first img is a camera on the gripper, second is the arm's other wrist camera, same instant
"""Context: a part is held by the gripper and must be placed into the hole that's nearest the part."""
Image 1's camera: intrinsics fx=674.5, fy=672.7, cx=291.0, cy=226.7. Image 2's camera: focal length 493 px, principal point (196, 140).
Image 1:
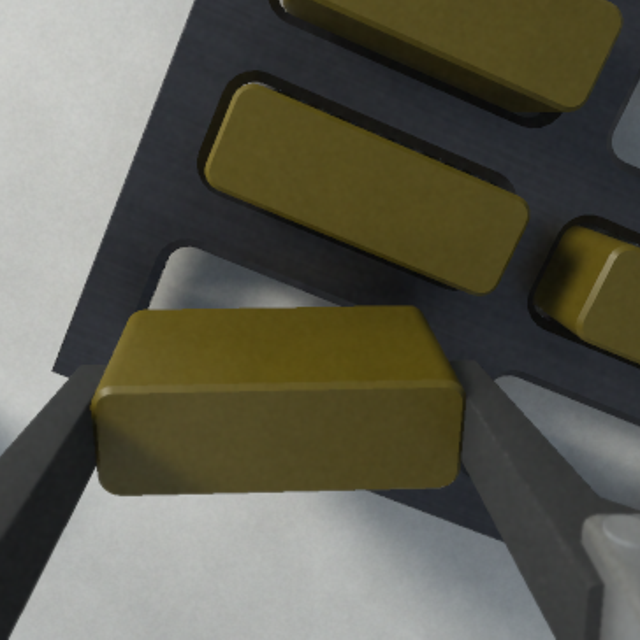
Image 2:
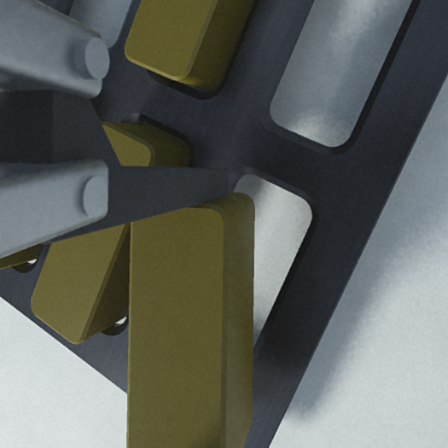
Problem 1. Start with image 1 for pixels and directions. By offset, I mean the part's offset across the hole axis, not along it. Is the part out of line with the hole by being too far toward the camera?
Yes
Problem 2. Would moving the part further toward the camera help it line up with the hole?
No
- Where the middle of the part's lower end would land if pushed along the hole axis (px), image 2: (226, 298)
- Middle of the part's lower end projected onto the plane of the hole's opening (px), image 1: (277, 338)
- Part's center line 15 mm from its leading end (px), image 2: (196, 329)
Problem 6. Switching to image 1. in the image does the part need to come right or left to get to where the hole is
right
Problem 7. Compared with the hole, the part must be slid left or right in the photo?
Right
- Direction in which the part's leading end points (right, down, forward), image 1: [-0.04, -0.30, 0.95]
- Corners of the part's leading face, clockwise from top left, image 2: (181, 193), (252, 196), (248, 429), (177, 416)
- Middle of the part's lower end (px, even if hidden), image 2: (214, 308)
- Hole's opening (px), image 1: (288, 343)
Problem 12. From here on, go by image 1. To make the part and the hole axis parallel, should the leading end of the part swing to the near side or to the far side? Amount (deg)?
8° to the far side
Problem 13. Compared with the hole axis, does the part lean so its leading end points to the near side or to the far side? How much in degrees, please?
8° to the near side
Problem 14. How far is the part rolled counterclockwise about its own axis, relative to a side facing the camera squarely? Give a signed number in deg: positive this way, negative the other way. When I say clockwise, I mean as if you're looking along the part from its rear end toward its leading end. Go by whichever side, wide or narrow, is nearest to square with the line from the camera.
-1
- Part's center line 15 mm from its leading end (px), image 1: (279, 393)
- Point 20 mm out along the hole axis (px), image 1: (290, 381)
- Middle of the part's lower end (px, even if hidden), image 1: (277, 352)
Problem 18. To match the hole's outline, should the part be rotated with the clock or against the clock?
with
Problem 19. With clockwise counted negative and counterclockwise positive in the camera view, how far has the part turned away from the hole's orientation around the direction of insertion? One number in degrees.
+23°
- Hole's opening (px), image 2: (230, 290)
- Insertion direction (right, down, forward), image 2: [0.41, 0.02, 0.91]
